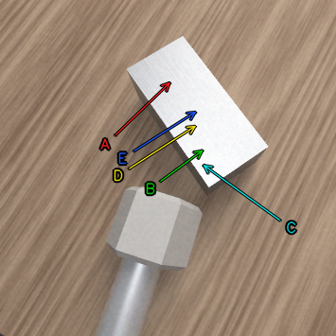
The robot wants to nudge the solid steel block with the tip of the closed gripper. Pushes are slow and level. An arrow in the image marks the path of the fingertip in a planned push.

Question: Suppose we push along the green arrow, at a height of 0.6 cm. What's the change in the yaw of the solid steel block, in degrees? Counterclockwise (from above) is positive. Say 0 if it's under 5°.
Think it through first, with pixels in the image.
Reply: The push goes from (160, 181) to (202, 150).
In the image, it goes mostly right.
The center of mass is at (195, 118). Projected to the push's height, it's at (195, 126).
The push's line passes below the center of mass.
Pushing right, below the center of mass, turns it counterclockwise.
Answer: 22
